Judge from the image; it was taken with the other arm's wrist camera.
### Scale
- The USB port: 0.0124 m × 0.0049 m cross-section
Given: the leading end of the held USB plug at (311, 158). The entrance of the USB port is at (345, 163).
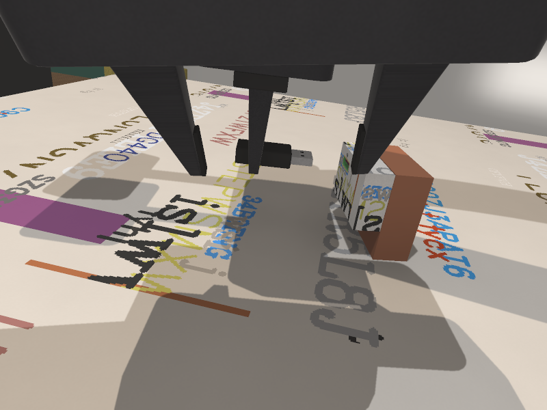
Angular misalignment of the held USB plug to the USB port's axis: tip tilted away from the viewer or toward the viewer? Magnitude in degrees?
3.8 degrees toward
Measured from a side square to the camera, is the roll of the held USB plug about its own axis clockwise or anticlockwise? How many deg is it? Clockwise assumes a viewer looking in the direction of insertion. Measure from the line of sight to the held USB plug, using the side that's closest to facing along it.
21.3 degrees clockwise
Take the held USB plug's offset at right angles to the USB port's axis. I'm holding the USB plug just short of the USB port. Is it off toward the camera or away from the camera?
It's off away from the camera.
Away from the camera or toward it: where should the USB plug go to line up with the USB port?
Toward it
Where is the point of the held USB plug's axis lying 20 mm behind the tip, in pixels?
(276, 154)
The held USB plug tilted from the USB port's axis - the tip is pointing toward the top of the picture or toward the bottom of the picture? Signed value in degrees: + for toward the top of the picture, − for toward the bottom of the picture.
-1.3
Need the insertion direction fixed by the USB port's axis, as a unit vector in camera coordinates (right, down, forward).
[0.99, 0.07, 0.12]
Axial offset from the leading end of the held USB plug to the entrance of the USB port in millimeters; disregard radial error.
18.7 mm
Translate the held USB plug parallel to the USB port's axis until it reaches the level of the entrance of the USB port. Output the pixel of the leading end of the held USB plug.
(344, 161)
